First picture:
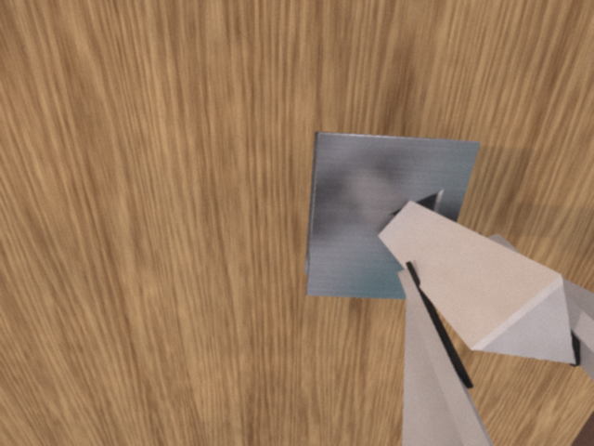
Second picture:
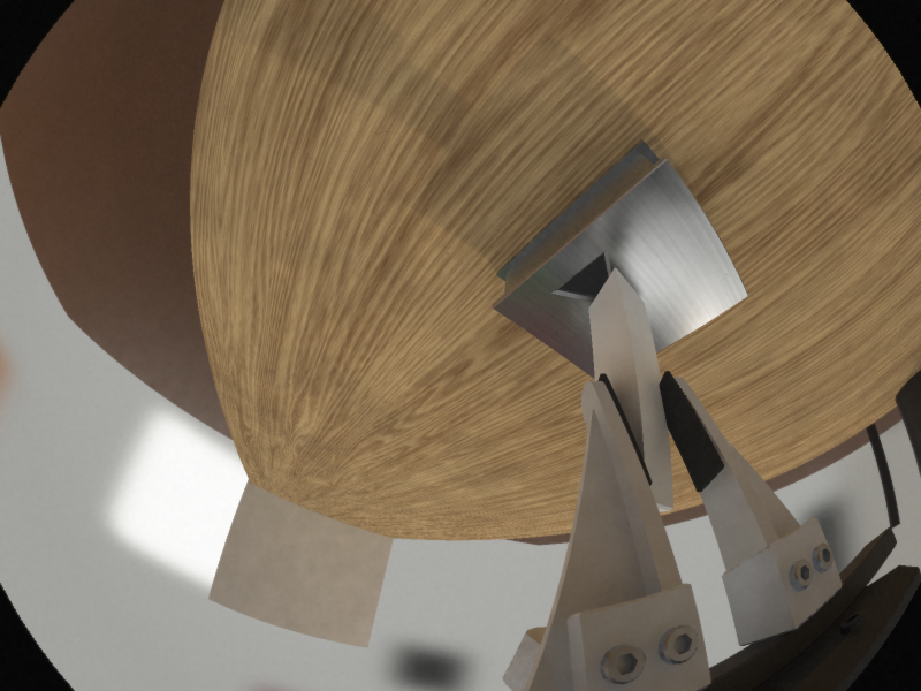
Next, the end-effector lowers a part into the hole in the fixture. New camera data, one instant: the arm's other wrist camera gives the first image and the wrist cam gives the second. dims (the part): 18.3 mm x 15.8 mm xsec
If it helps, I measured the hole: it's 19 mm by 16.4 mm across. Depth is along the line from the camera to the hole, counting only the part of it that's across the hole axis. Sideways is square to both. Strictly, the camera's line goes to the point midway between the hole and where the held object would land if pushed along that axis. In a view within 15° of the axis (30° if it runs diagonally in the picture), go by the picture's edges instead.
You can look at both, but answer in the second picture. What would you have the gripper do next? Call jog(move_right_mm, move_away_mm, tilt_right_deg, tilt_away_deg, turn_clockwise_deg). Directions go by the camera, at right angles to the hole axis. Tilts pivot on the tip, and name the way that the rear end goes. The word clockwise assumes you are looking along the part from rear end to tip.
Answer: jog(-6.6, -4.1, 3, -5, 26)
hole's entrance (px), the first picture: (420, 216)
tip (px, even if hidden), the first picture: (402, 225)
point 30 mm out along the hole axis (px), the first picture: (468, 250)
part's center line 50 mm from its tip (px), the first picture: (488, 294)
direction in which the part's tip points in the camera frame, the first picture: [0.04, -0.27, 0.96]
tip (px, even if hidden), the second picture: (616, 292)
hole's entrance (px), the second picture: (592, 284)
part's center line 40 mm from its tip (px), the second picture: (634, 416)
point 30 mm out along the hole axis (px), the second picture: (606, 363)
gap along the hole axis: 1.1 mm
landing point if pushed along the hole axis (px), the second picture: (615, 289)
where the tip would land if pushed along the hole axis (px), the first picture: (401, 224)
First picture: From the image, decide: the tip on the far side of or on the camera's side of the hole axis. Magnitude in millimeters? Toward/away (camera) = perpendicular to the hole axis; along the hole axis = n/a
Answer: camera's side, 3.1 mm
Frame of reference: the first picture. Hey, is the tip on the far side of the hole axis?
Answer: no
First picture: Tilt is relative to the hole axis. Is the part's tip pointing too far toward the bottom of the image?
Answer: Yes
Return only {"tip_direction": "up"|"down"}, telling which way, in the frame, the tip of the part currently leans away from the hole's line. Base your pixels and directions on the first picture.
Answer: {"tip_direction": "down"}
